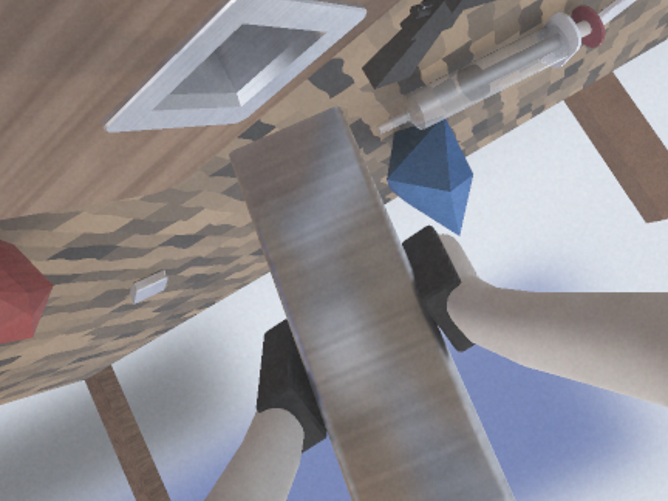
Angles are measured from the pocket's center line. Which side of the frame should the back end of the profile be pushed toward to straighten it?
Right
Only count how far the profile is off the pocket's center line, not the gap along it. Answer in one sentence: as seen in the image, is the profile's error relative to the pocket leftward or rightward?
Its error is rightward.
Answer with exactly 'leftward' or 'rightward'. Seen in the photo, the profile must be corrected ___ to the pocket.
leftward
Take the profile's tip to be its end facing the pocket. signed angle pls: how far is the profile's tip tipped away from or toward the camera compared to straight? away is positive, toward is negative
+9.9°
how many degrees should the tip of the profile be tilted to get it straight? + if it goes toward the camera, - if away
+9.9°
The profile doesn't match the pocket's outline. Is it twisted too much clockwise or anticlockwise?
clockwise
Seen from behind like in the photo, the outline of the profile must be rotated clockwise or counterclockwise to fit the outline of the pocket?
counterclockwise
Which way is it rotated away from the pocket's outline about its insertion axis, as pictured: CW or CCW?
CW
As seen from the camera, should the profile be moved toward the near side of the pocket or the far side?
near
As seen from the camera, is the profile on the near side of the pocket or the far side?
far
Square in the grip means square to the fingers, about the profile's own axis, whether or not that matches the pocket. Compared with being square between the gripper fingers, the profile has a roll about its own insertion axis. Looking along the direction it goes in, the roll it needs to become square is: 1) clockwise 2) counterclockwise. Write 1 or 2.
2
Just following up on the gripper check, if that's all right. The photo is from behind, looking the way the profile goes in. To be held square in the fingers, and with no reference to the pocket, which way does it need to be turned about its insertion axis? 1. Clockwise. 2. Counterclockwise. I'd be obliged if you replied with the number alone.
2
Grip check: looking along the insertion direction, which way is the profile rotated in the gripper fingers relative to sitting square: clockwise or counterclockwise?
Clockwise
